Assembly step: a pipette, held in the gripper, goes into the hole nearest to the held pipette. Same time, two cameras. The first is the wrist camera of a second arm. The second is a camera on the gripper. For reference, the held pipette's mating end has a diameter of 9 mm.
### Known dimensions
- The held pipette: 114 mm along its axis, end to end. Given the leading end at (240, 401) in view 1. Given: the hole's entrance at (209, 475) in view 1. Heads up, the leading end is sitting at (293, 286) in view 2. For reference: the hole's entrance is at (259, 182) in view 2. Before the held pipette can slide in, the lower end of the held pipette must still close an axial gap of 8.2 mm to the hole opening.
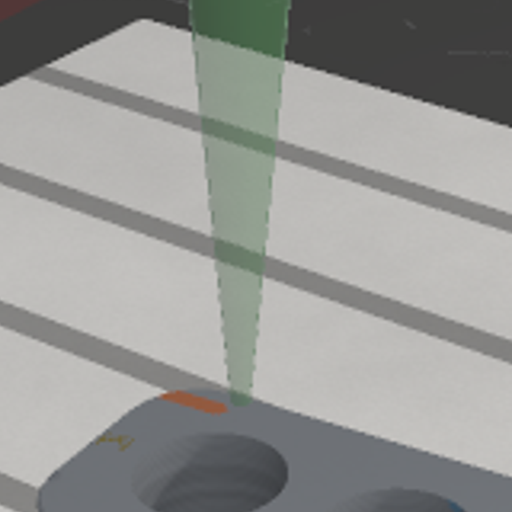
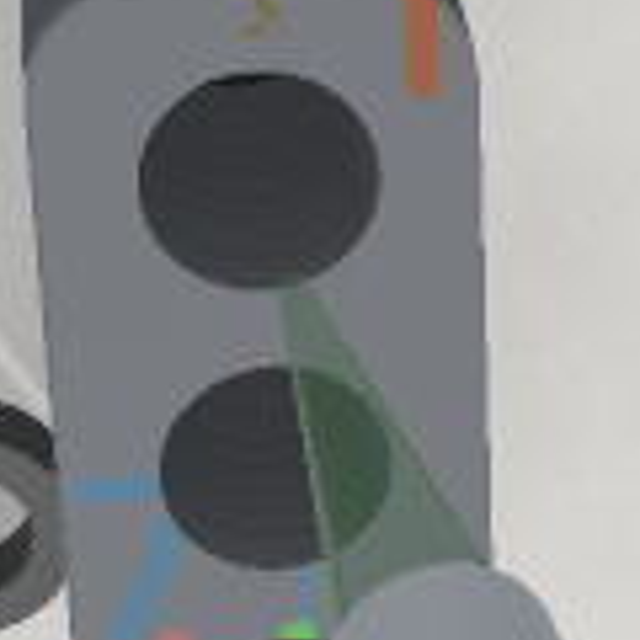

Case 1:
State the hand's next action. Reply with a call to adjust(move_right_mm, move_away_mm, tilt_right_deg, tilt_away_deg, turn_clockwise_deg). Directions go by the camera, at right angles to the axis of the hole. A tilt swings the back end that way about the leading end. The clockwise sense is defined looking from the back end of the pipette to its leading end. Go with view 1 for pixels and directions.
adjust(-3.2, 0.7, -3, -5, 0)
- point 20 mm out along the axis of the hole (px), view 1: (196, 284)
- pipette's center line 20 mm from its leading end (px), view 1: (239, 192)
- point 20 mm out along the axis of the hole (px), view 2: (282, 333)
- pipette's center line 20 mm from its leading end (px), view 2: (355, 446)
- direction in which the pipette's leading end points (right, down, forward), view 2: [-0.29, -0.44, 0.85]
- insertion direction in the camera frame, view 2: [-0.19, -0.45, 0.87]
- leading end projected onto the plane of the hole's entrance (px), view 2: (283, 226)
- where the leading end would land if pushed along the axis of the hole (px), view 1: (245, 477)
